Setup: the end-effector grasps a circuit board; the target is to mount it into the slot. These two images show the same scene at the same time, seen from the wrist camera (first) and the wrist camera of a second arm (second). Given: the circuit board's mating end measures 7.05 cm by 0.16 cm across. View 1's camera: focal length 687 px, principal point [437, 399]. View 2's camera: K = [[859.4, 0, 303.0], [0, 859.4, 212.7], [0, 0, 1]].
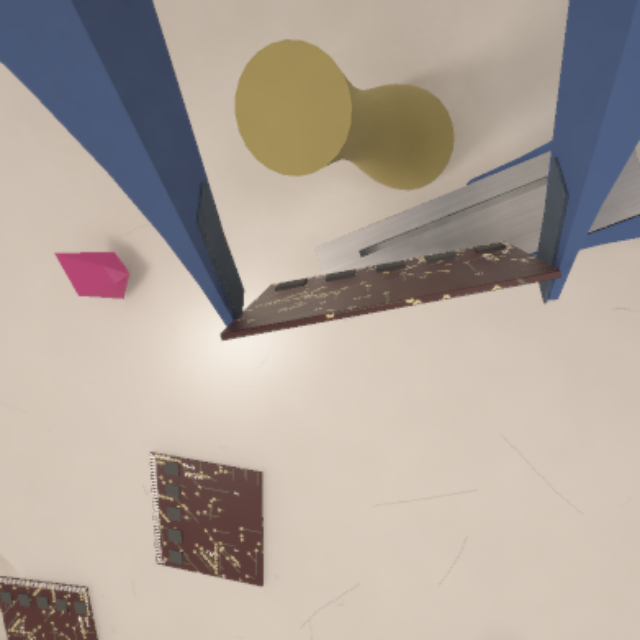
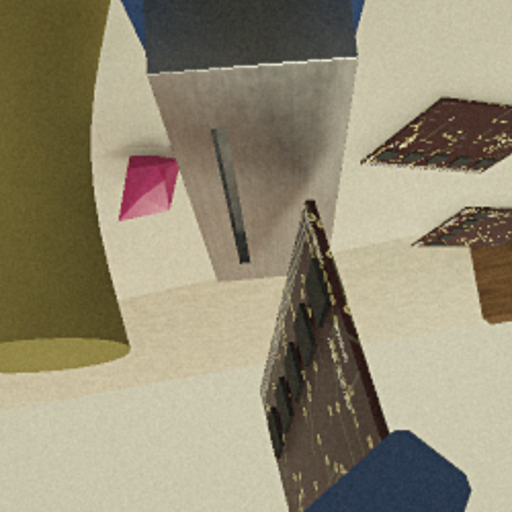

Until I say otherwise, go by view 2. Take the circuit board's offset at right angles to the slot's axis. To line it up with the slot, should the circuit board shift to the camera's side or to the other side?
the camera's side
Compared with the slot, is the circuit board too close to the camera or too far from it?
Too far
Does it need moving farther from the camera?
No.
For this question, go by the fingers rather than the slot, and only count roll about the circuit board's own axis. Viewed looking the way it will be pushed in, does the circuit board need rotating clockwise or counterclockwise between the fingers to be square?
clockwise
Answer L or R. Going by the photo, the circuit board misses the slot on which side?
R
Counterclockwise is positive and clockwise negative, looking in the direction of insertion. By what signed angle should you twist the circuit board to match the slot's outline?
+11°
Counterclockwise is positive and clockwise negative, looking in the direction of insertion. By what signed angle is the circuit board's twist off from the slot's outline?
-11°
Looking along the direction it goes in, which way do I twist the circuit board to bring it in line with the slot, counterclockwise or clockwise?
Twist it 11° counterclockwise.
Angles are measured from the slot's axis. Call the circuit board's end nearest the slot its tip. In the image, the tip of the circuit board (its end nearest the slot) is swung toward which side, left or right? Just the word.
left
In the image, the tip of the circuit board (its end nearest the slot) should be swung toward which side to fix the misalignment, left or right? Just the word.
right
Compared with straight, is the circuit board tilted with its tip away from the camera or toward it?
It's tilted with its tip away from the camera.
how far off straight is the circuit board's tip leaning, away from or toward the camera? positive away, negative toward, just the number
+17°
